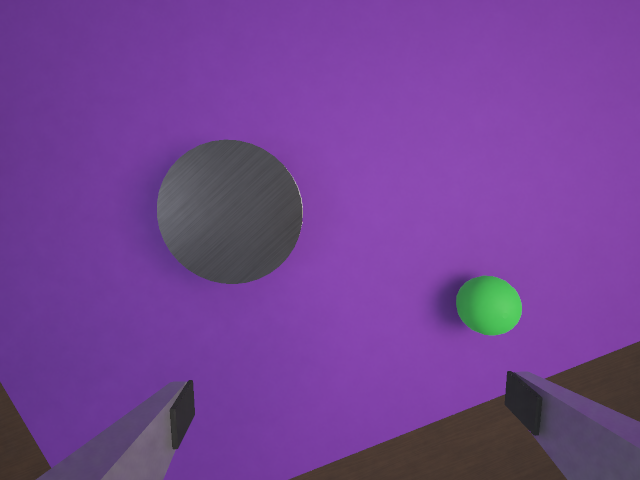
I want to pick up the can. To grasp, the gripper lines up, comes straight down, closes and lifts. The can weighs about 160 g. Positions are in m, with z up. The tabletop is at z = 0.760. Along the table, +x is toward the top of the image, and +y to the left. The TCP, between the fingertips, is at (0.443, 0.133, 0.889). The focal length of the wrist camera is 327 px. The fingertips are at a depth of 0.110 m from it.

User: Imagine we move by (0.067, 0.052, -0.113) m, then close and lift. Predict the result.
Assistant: It's held firmly, and lifts cleanly.

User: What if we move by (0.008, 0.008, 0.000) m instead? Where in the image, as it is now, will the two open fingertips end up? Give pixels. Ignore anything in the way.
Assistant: (166, 376) and (482, 367)

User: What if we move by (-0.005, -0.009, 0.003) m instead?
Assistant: (218, 416) and (535, 405)

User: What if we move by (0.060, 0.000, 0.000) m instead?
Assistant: (184, 215) and (519, 212)

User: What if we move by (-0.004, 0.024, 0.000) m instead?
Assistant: (122, 411) and (437, 401)
